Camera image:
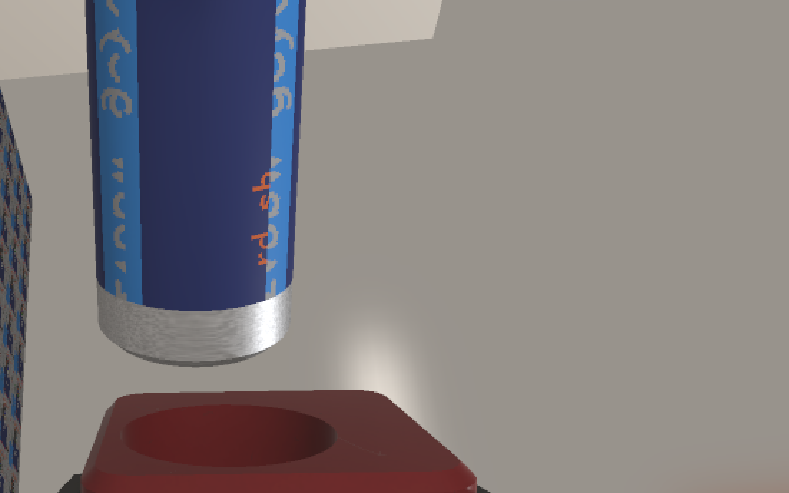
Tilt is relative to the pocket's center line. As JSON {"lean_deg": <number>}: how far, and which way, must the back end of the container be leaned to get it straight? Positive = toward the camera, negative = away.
{"lean_deg": -17}
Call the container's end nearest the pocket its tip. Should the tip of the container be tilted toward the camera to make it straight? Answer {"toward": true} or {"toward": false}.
{"toward": true}
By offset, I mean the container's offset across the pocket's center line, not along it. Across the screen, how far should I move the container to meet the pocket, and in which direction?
5 mm to the right
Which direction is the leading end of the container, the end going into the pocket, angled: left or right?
left
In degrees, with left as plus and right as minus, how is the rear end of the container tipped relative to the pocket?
-2°
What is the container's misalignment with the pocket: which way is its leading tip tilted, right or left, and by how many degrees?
Left, 2 degrees
